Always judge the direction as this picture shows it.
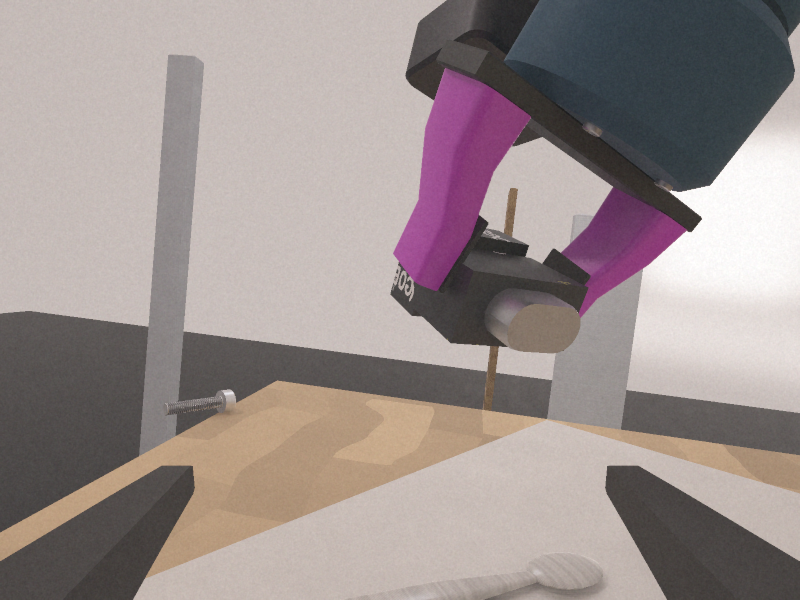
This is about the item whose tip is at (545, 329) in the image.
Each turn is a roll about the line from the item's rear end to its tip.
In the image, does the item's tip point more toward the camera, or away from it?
Toward
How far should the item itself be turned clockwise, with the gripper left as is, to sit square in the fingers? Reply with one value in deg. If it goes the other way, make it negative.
13
